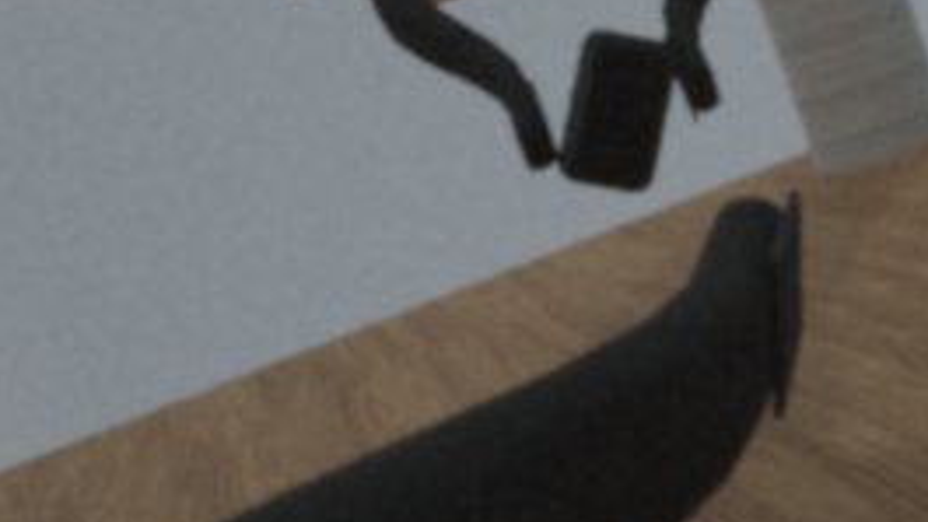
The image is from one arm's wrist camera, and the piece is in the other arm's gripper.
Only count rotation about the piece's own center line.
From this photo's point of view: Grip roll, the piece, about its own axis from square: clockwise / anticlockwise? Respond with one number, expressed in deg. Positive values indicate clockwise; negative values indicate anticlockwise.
31
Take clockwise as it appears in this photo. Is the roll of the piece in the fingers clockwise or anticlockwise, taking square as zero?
clockwise
